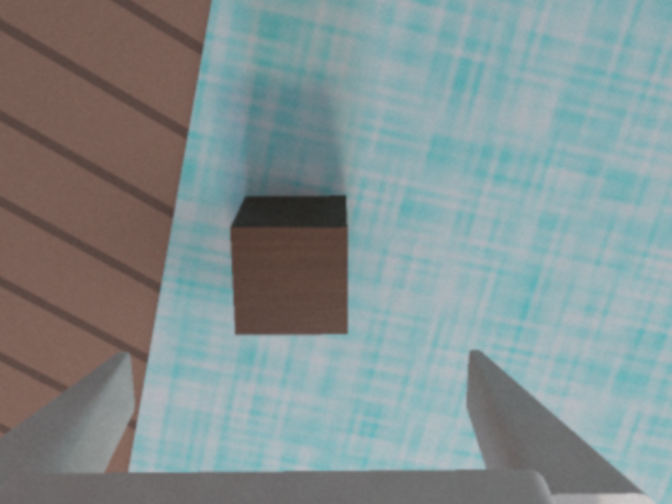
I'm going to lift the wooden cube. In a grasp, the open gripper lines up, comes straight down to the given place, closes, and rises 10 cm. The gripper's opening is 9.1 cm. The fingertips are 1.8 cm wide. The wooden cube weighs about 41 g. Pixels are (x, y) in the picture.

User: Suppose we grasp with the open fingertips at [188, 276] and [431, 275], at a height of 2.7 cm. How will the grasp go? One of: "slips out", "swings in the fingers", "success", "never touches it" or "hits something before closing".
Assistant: success
